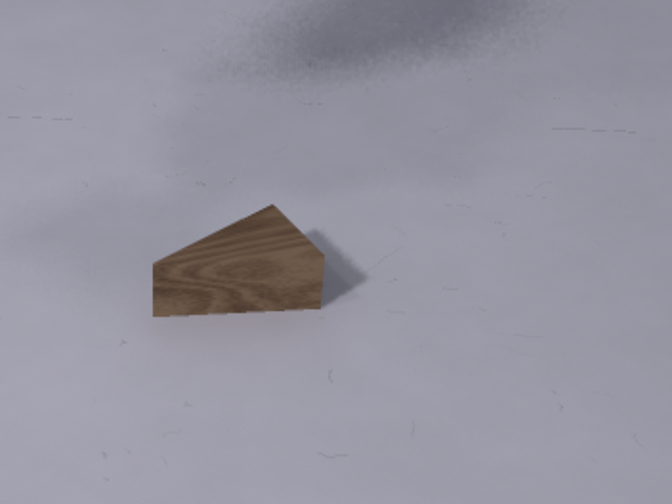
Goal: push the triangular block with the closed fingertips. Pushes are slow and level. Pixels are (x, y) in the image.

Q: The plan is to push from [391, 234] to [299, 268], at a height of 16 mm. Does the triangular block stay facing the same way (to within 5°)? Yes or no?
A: No
